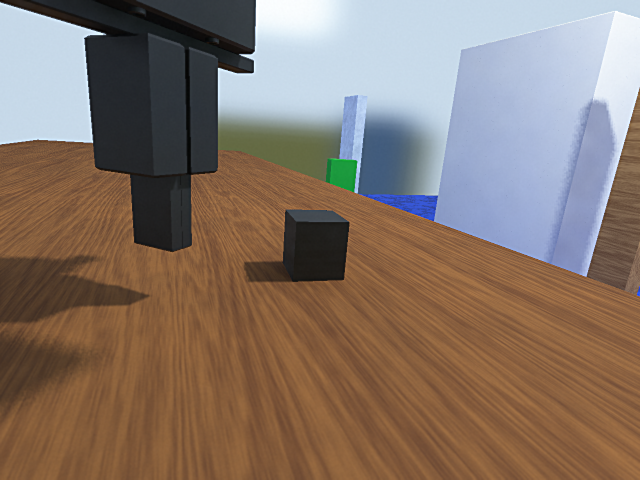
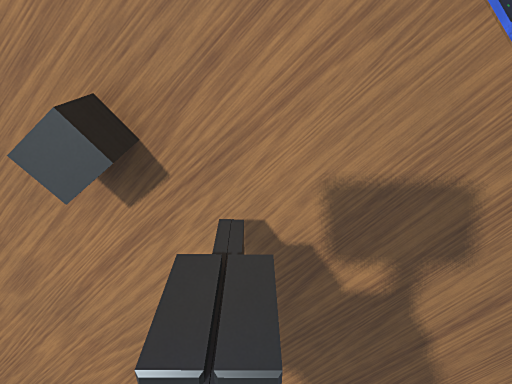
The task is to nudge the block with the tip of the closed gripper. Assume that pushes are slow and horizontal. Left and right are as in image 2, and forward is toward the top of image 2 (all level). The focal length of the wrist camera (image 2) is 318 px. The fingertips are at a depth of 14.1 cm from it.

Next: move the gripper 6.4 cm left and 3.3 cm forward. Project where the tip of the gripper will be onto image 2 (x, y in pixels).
(68, 168)

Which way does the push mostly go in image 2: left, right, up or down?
left

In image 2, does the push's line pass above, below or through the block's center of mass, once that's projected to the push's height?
Below it

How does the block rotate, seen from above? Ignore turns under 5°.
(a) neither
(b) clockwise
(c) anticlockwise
b
